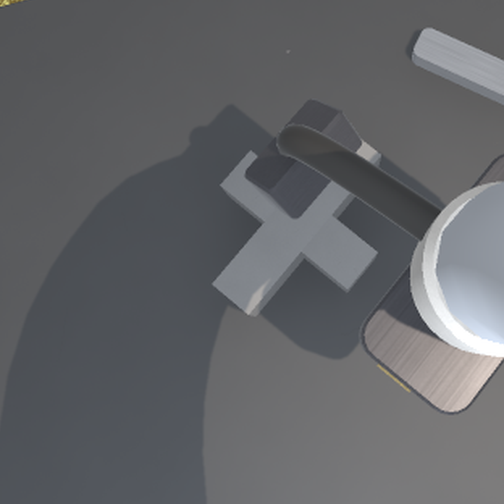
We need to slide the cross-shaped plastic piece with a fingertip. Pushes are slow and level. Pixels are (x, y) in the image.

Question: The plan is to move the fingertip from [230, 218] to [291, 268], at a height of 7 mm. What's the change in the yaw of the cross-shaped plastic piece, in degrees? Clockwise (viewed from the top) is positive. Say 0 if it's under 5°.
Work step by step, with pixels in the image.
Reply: In the image, it goes mostly right.
The center of mass is at [299, 223].
The push's line passes below the center of mass.
Pushing right, below the center of mass, turns it counterclockwise.
Answer: -24
